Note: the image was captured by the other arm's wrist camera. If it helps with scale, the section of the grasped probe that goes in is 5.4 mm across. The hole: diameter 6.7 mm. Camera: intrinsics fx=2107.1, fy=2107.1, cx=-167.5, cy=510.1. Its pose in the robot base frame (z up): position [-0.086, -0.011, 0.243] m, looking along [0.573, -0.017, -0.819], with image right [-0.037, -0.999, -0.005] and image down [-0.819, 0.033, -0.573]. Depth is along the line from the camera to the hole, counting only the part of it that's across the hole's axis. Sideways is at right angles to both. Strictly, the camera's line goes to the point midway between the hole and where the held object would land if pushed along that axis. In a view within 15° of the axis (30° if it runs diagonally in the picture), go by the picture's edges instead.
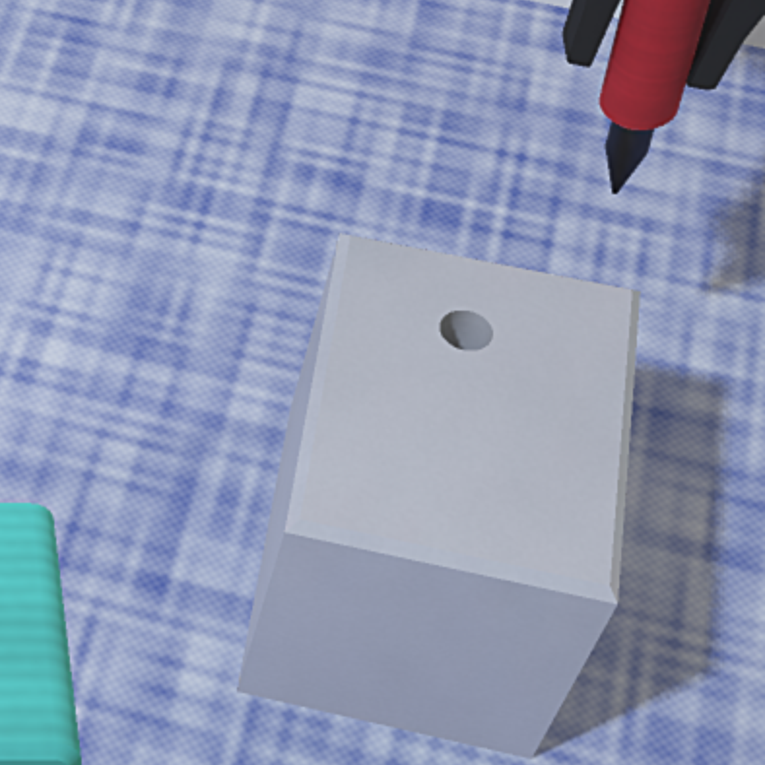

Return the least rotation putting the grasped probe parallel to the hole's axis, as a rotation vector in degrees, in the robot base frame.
[6, -2, 0]
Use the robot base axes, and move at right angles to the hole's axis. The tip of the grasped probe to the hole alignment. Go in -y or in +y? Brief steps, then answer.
Move right ≈ -10.7 mm, along [-0.48, -0.88, 0.00]
Move away from the camera ≈ -31.5 mm, along [0.88, -0.48, 0.00]
y: -10.7 × -0.88 + -31.5 × -0.48 = 24.5 mm
Final answer: +y
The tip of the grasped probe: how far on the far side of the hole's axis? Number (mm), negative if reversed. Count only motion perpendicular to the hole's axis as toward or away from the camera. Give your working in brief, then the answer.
Lower end at (614, 192), hole at (466, 330)
Gap along the axis ≈ 0.2 mm
Pushed straight in, it lands at (614, 193)
Its miss has a component of 177.5 px away from the camera
Scale that way ≈ 5.64 px/mm
Offset = 177.5 / 5.64 = 31.5 mm
Final answer: +31.5
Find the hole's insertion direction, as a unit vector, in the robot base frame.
[0.00, 0.00, -1.00]
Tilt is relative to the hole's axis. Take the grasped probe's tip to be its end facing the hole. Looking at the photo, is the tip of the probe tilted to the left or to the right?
To the right.
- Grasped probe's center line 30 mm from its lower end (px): (662, 14)
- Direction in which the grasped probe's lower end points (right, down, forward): [0.11, 0.59, 0.80]
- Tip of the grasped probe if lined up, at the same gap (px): (466, 329)
